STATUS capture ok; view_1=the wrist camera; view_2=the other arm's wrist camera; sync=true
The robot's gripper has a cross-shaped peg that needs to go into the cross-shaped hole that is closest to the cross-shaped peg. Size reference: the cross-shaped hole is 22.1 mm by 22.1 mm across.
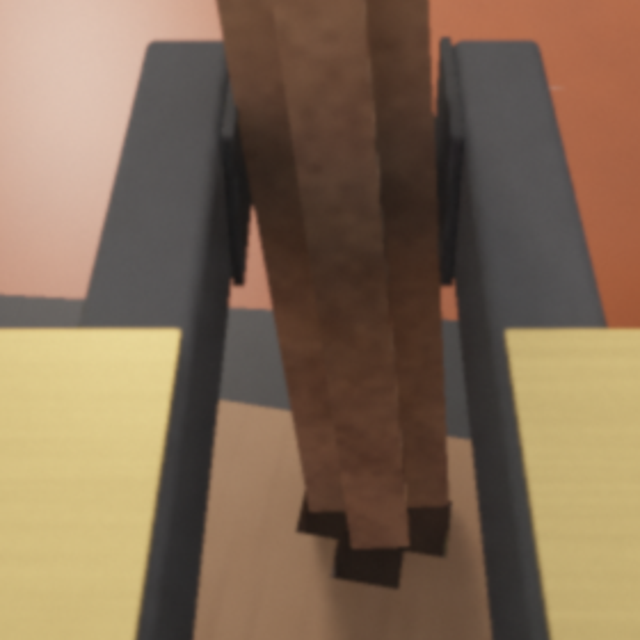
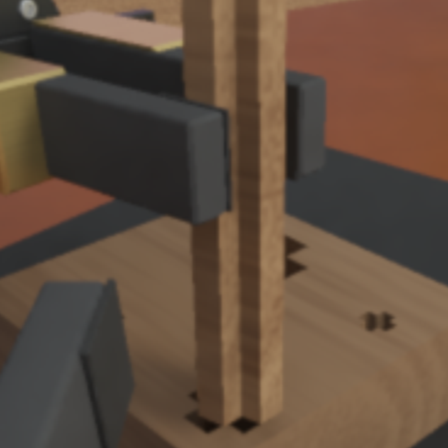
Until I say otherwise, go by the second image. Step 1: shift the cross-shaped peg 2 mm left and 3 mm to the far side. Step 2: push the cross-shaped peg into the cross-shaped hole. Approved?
No. Tilt the cross-shaped peg's tail end 2.7° left and 7.8° to the near side, pivoting on its lower end. Roll it 9.2° clockwise, as seen from its tail end. Then make that move, and push it straight in.
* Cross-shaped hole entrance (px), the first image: [375, 516]
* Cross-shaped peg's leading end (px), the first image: [378, 484]
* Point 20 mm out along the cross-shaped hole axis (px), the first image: [384, 429]
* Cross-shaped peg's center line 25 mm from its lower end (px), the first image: [367, 379]
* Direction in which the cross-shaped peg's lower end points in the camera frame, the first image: [0.08, 0.76, 0.65]
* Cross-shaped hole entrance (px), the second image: [229, 405]
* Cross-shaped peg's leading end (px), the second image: [239, 403]
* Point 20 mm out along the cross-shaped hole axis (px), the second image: [224, 340]
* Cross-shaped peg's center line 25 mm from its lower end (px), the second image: [238, 311]
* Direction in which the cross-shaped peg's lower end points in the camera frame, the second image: [-0.03, 0.89, 0.45]
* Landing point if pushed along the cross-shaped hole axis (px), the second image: [240, 412]
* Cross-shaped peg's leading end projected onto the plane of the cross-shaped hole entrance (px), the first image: [377, 494]
